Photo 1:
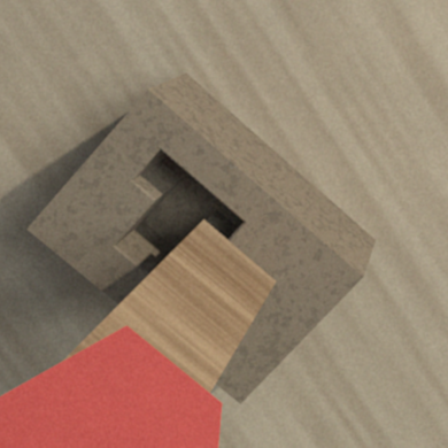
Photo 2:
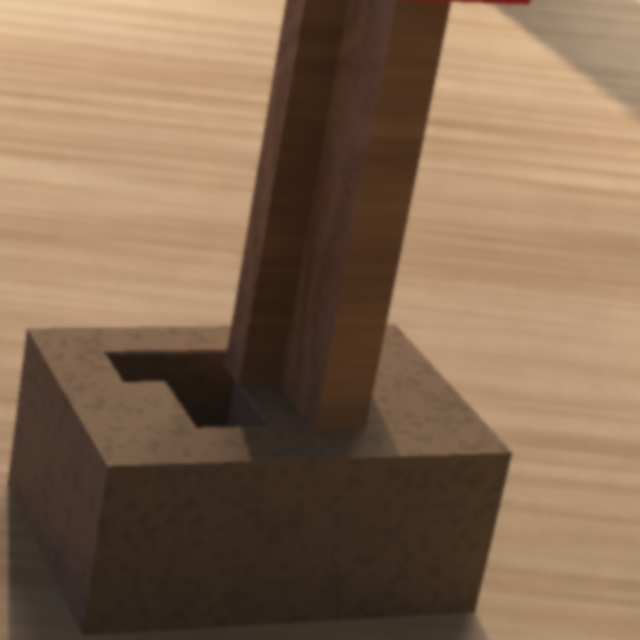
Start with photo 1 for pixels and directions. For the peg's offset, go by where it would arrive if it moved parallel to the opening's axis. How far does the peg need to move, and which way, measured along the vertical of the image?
11.3 mm toward the top
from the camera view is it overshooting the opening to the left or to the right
to the right
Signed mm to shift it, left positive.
7.1 mm
